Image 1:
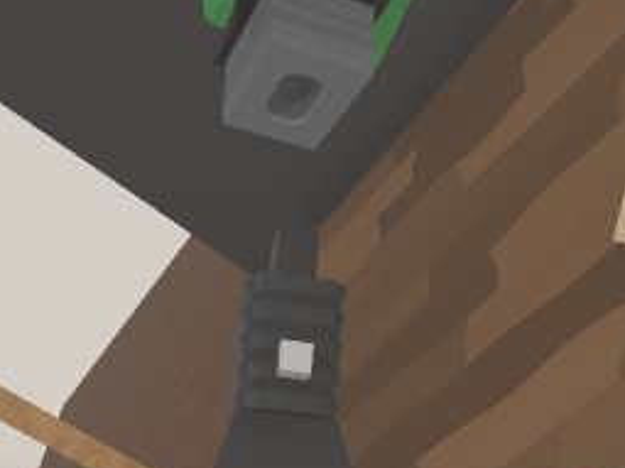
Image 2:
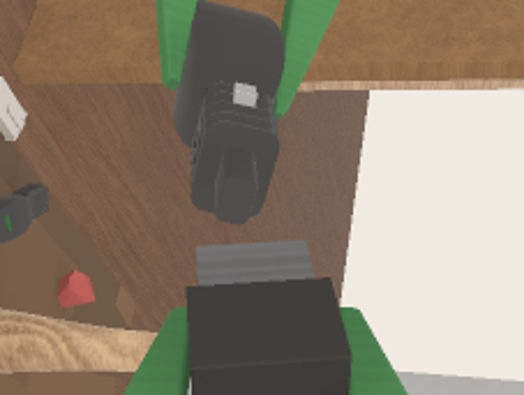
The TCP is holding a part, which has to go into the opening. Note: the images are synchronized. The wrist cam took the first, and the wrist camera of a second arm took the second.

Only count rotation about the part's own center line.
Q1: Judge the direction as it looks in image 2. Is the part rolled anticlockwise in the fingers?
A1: yes
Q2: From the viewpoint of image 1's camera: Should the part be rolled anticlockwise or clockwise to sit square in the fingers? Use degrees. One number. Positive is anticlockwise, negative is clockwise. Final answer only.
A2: 8
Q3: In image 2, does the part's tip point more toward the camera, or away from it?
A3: toward
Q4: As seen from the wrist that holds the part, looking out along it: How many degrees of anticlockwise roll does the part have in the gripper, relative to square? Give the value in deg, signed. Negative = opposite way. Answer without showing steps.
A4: -8
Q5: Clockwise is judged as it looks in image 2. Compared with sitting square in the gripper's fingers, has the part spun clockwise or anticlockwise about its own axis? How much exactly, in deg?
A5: 8 degrees anticlockwise
